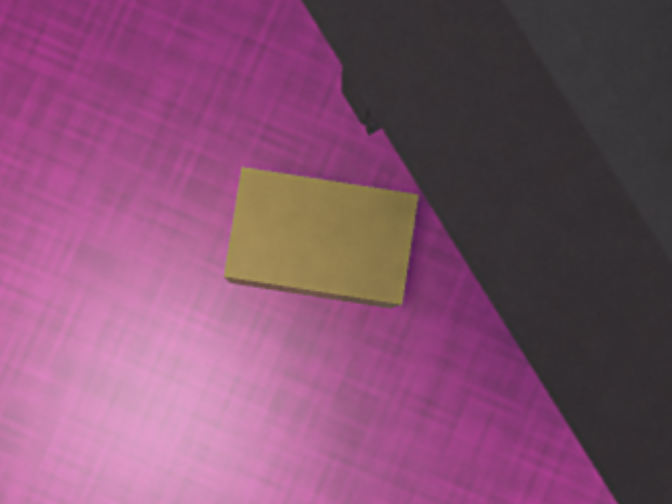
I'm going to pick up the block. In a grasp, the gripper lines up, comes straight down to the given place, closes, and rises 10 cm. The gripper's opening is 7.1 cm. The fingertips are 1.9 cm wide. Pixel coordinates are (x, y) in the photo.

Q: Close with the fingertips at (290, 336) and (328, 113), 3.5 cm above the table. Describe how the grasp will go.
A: The fingers miss it, and close on air.
